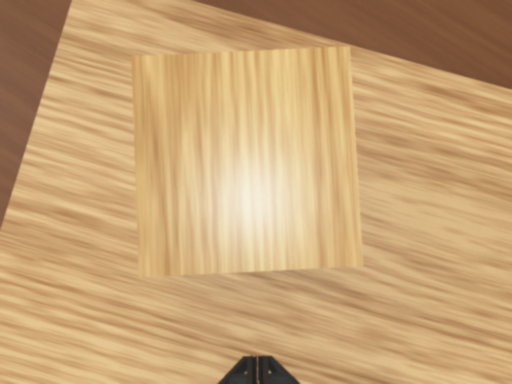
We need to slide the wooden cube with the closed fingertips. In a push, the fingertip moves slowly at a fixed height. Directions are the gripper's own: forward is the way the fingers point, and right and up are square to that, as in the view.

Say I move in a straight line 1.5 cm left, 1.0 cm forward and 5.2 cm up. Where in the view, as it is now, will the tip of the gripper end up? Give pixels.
(216, 227)

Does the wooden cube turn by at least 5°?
Yes

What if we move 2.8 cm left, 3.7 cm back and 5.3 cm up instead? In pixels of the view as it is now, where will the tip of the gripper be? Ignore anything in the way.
(147, 273)
